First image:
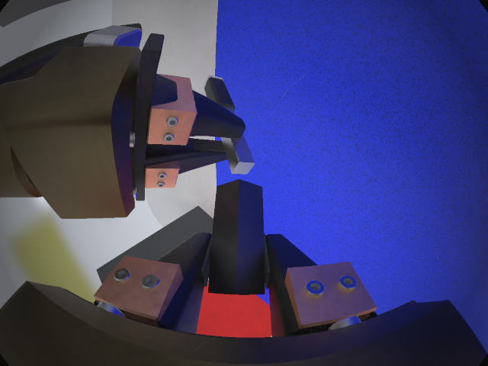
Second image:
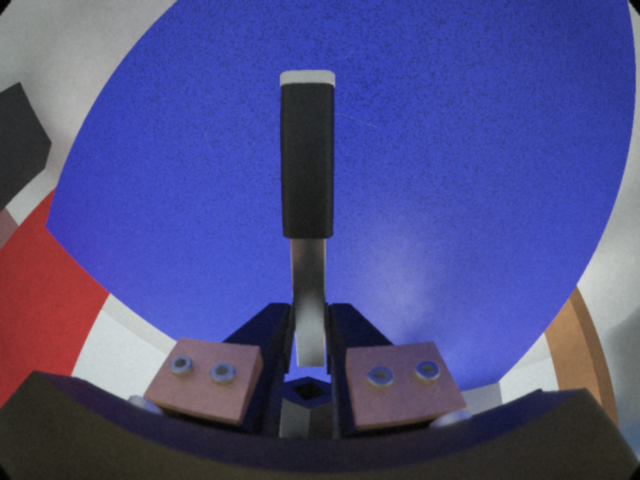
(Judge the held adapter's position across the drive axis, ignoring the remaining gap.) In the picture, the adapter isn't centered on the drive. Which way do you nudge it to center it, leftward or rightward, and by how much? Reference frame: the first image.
Rightward, 5 mm

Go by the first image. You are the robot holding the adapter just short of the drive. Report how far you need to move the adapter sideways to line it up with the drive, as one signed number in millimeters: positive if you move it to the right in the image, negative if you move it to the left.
+5 mm

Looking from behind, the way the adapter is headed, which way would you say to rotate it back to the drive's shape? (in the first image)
Counterclockwise.

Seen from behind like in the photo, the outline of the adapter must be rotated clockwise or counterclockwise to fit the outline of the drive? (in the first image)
counterclockwise

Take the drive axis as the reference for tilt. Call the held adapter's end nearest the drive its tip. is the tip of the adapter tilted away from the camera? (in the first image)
yes

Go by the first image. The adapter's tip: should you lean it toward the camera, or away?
toward

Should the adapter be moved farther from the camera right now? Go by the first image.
Yes

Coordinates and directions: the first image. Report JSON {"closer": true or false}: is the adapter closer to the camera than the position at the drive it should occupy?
{"closer": true}

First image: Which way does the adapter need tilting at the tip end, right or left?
Left
